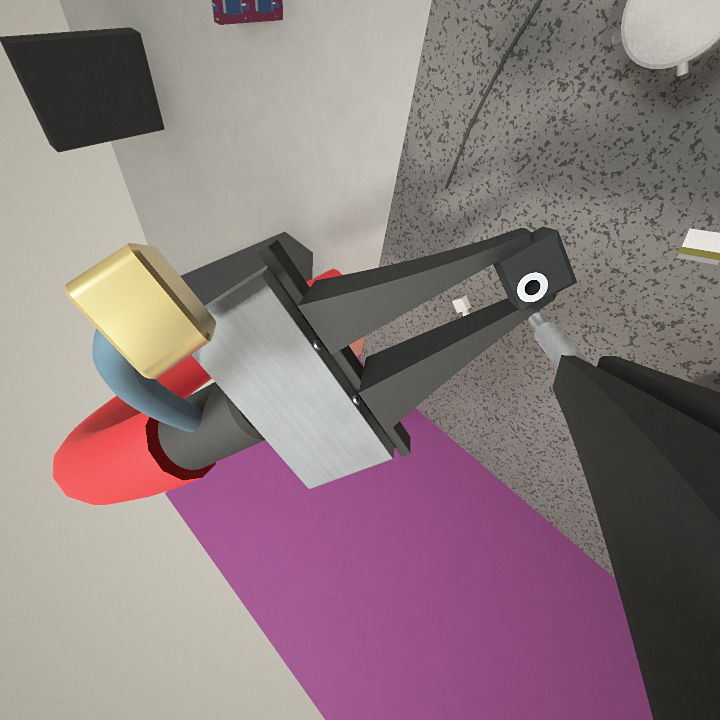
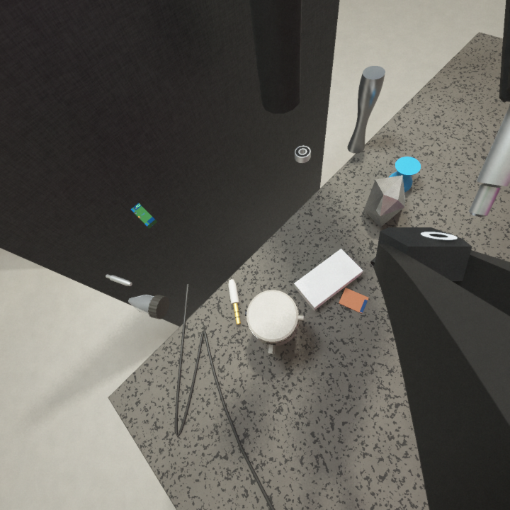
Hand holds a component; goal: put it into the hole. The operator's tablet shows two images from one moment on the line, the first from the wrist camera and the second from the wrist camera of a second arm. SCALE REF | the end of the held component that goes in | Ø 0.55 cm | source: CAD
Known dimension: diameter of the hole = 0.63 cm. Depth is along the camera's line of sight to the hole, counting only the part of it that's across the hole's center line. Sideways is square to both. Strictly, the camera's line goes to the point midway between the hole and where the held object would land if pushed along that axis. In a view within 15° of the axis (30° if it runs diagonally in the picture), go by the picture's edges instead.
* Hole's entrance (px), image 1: [532, 287]
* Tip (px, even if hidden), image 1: [535, 318]
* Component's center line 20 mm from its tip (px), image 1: [556, 345]
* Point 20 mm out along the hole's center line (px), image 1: [555, 302]
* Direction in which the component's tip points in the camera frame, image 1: [0.01, -0.56, 0.83]
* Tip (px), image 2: [477, 215]
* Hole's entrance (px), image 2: [438, 235]
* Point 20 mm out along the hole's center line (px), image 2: [451, 181]
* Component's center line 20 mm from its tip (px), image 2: [504, 155]
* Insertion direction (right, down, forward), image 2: [0.00, 0.94, 0.33]
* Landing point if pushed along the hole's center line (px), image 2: [470, 239]
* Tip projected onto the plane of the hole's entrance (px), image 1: [526, 311]
